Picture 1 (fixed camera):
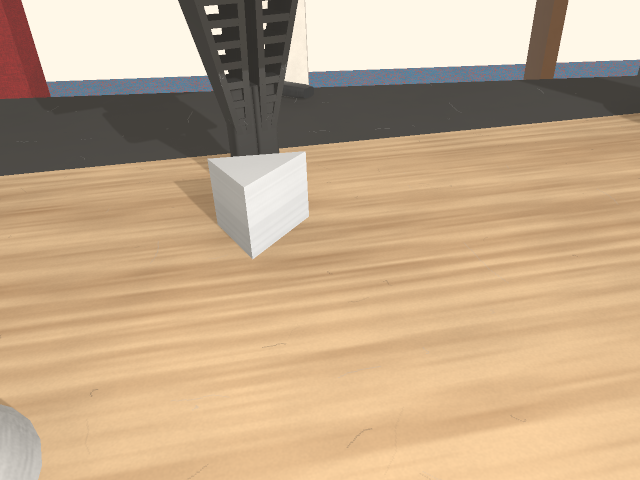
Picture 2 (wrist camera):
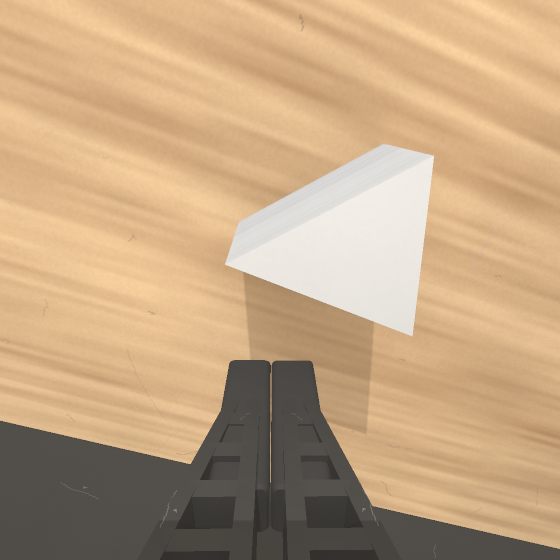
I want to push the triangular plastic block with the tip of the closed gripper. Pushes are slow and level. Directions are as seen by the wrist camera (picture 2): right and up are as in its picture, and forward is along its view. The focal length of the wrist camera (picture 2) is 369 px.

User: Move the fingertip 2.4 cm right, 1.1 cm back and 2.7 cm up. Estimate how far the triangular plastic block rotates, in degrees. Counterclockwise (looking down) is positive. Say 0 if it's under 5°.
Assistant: 23

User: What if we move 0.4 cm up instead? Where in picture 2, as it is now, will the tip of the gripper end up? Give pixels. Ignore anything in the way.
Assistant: (271, 360)
